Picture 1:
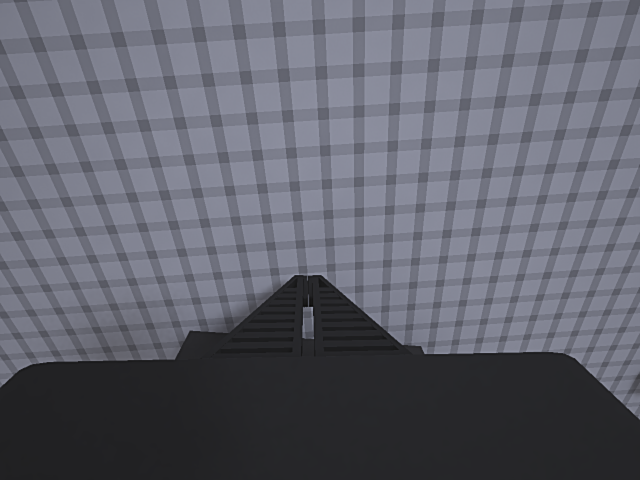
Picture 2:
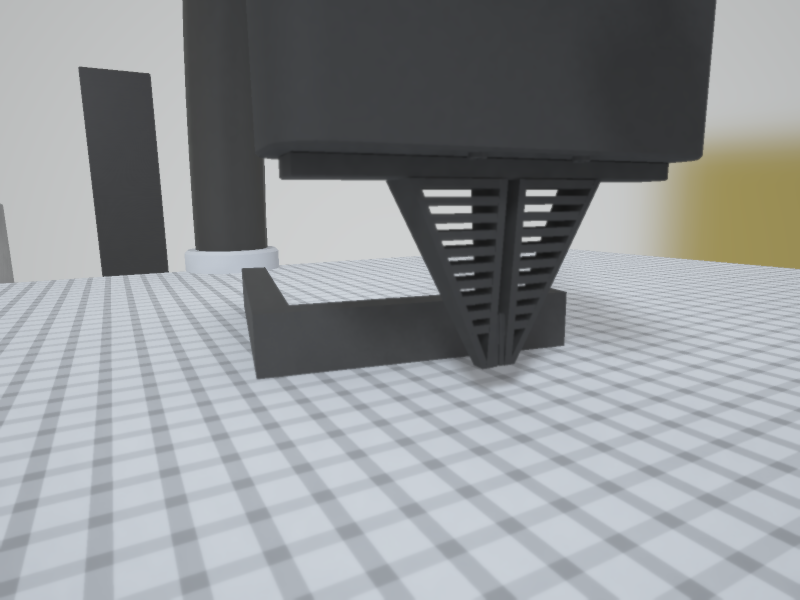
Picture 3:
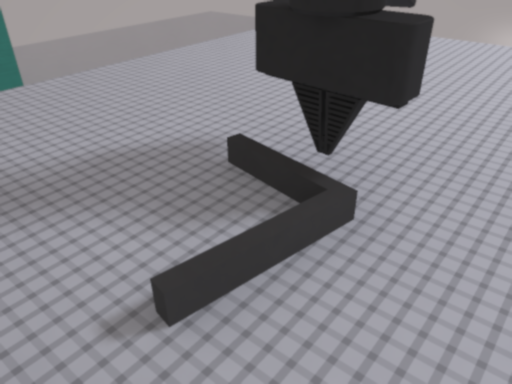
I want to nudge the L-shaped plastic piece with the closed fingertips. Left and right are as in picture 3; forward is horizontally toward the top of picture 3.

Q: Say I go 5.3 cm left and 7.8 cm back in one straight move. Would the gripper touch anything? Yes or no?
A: Yes
